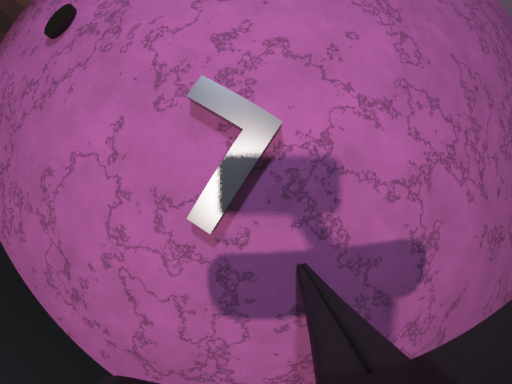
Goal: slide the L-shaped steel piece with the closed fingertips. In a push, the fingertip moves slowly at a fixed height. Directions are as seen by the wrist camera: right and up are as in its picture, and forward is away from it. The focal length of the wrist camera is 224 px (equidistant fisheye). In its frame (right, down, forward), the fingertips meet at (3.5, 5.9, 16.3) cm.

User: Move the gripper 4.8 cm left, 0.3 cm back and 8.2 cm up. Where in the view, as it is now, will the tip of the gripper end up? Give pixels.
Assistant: (237, 159)

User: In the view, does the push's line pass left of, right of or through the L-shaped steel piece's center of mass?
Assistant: Through it

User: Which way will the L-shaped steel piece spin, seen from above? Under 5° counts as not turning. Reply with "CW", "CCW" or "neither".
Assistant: neither
